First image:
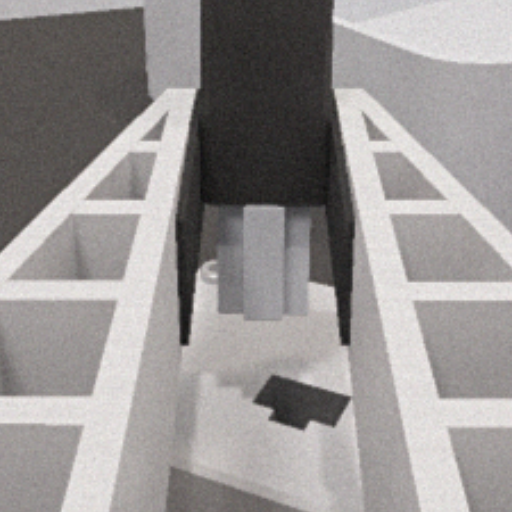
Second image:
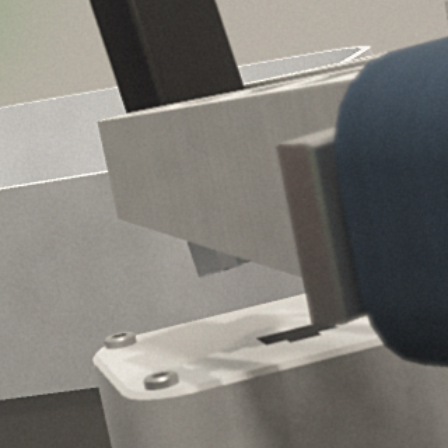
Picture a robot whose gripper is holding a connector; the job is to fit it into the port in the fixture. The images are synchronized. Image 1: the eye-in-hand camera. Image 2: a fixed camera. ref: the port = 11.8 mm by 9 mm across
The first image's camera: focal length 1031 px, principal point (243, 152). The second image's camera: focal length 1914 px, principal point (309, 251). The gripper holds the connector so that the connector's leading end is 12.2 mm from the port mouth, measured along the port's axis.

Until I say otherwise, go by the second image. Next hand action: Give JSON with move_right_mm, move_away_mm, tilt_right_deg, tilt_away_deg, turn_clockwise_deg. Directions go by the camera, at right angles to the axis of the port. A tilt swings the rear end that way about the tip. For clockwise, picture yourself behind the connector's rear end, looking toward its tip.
{"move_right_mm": 6.6, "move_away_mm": -0.1, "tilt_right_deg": 7, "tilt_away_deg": -11, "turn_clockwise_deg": 24}
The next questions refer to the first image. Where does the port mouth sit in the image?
(302, 399)
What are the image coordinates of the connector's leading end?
(262, 305)
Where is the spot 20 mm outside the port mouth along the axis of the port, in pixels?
(304, 271)
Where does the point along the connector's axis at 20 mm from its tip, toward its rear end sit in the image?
(264, 157)
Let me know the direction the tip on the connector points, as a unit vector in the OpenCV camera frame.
[-0.01, 0.98, 0.22]
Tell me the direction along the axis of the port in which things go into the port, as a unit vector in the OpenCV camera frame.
[0.01, 0.90, 0.43]
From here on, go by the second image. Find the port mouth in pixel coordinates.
(296, 332)
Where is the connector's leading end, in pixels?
(240, 265)
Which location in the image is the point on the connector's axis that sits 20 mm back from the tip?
(199, 142)
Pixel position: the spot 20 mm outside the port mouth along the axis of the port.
(272, 208)
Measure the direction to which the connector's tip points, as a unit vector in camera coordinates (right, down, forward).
[0.31, 0.95, -0.01]
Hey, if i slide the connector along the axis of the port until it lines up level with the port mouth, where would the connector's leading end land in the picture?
(255, 340)
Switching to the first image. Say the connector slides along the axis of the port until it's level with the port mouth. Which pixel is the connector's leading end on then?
(263, 380)
